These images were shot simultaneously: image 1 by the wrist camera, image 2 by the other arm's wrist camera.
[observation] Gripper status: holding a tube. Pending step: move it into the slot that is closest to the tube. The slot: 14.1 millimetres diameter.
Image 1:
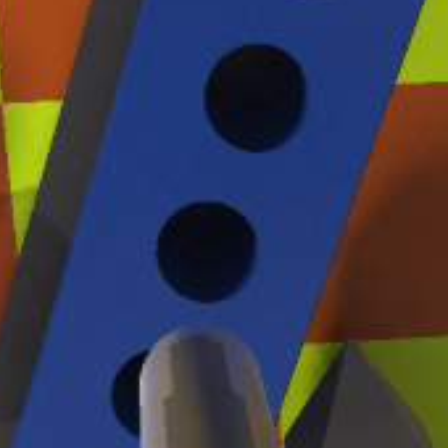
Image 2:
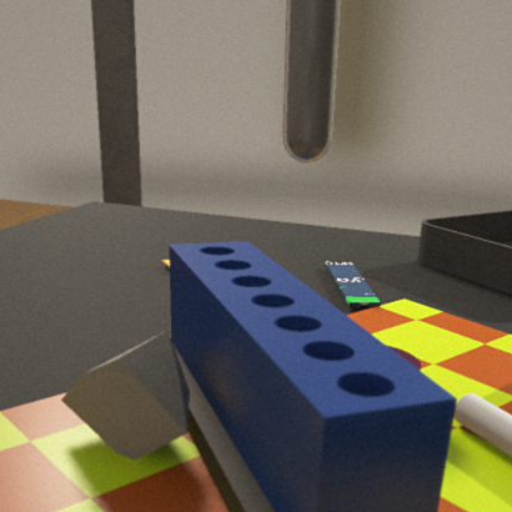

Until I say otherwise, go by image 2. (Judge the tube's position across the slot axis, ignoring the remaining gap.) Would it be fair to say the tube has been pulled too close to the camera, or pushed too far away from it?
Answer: pushed

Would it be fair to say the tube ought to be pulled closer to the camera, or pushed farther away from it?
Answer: pulled

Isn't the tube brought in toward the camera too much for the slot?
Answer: No
